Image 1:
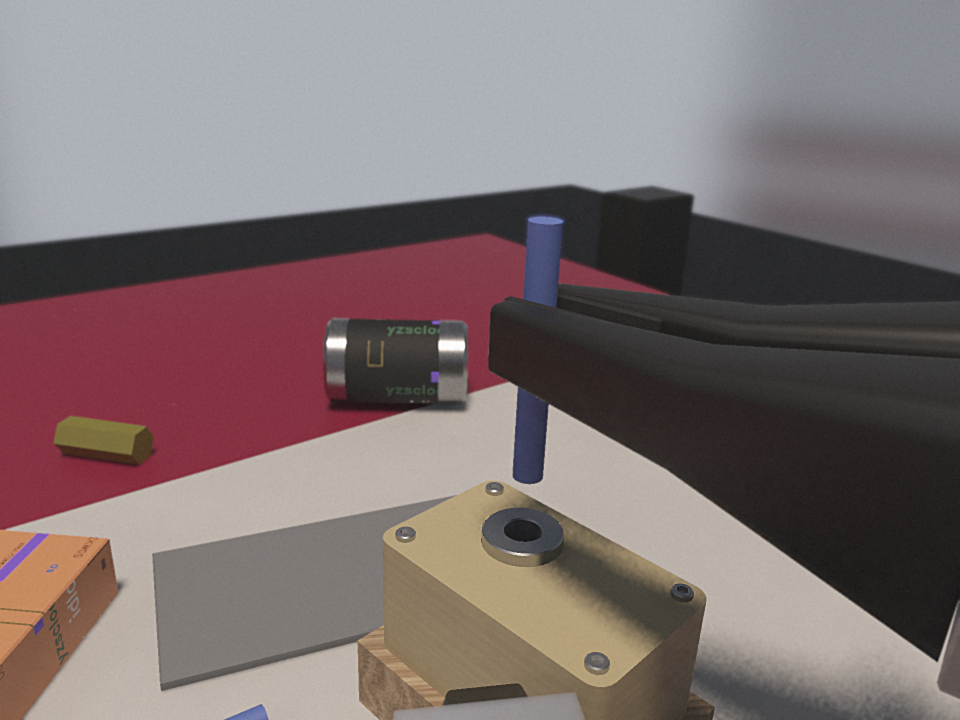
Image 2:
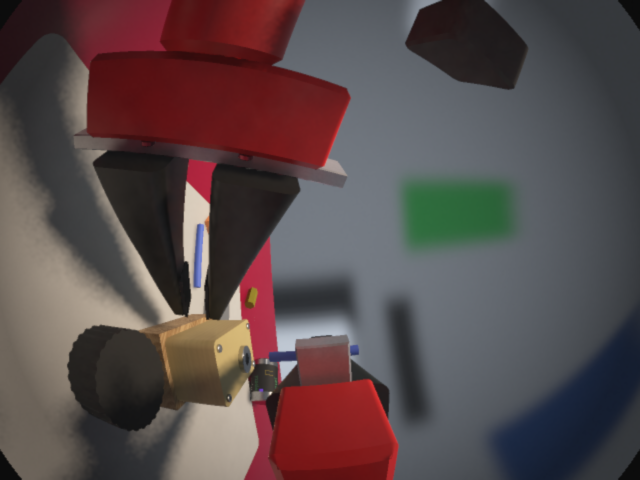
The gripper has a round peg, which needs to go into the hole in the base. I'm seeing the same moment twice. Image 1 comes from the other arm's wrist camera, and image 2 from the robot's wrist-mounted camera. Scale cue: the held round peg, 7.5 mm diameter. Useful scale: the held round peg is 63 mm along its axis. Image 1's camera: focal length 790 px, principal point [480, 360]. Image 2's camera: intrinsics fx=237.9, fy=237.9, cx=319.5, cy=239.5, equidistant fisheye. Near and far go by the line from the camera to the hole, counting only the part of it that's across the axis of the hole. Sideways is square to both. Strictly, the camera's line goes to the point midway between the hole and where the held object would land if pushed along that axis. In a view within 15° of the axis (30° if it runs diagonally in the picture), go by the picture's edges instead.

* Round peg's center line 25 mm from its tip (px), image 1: [534, 382]
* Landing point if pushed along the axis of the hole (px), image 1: [523, 537]
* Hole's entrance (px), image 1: [522, 529]
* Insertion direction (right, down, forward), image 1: [-0.04, 0.92, 0.38]
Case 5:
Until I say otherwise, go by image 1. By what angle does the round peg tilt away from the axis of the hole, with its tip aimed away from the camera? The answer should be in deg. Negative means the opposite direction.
0
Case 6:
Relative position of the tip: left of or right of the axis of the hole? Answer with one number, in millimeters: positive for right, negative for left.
0.2
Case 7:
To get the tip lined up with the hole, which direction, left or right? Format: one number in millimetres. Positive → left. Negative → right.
0.2
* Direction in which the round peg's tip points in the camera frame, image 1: [-0.04, 0.92, 0.38]
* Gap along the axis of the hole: 17.8 mm
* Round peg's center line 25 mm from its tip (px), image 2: [304, 355]
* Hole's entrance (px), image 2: [247, 359]
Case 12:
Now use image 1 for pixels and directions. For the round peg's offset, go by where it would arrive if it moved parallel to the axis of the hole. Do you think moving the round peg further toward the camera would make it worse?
Yes
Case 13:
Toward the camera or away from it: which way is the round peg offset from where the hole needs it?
Toward
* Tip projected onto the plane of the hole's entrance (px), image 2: [246, 357]
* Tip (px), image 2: [269, 356]
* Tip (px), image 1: [527, 476]
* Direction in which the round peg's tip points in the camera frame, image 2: [-1.00, 0.09, -0.03]
